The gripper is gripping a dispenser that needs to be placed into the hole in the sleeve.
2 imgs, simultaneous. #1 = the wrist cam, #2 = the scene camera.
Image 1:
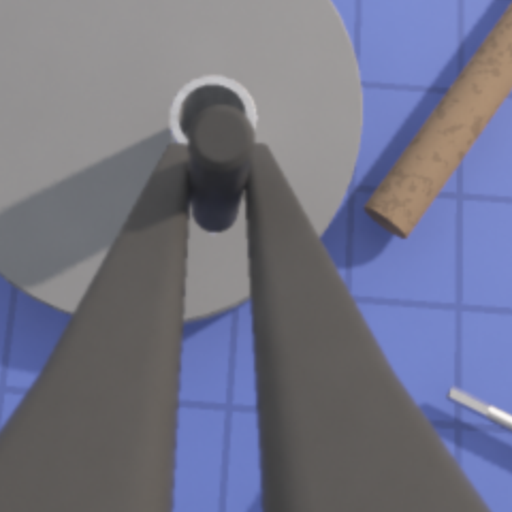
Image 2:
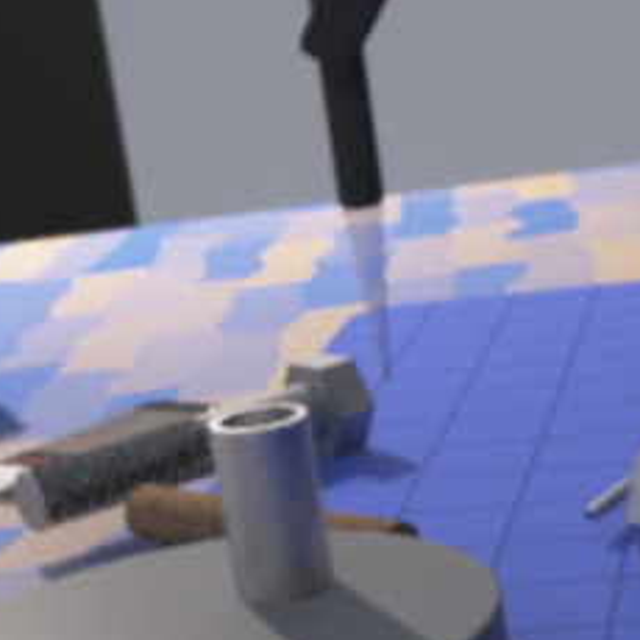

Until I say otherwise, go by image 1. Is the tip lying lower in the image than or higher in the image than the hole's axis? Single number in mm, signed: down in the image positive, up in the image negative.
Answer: 25.7
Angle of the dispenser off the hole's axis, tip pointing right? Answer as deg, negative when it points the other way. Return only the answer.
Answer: -1
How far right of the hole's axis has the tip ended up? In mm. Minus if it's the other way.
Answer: 0.1
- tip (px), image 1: (213, 231)
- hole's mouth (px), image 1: (212, 117)
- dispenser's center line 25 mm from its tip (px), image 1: (214, 215)
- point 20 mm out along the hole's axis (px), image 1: (212, 95)
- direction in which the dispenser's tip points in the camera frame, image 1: [-0.01, 0.31, 0.95]
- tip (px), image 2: (387, 378)
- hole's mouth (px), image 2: (258, 417)
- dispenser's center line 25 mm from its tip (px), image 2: (368, 247)
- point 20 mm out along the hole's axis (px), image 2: (241, 314)
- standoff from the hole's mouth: 4.8 mm
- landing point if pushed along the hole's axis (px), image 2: (390, 402)
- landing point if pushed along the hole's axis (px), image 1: (213, 234)
